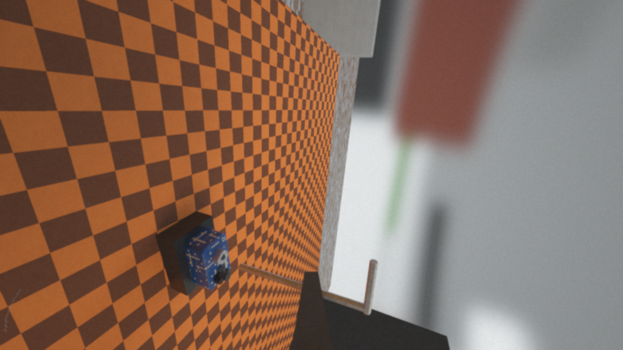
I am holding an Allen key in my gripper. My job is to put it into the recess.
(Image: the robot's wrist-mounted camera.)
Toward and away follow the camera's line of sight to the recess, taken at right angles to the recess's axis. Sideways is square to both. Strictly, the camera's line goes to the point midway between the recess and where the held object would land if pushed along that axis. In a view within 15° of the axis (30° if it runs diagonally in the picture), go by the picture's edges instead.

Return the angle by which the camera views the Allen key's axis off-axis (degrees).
59
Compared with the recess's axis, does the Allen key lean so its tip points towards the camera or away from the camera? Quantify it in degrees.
2° away
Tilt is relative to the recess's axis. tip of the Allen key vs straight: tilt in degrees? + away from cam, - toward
+2°
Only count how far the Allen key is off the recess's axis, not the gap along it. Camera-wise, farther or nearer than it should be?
Nearer
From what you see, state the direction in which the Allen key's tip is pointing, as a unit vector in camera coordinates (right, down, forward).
[-0.93, -0.14, 0.33]
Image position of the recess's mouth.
[223, 257]
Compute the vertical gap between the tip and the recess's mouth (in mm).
16.9
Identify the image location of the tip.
[240, 266]
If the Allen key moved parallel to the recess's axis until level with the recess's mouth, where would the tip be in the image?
[220, 258]
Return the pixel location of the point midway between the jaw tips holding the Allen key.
[311, 280]
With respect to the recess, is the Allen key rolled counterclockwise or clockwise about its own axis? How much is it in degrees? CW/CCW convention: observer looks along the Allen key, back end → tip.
Can't tell exactly from this view: probably between 55° clockwise and 8° counterclockwise. I'd look again from closer, or from another side.
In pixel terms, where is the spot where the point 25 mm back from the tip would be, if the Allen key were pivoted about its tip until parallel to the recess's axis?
[272, 278]
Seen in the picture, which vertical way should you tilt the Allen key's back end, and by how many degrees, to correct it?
Down, 2°
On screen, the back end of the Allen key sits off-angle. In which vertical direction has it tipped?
Up
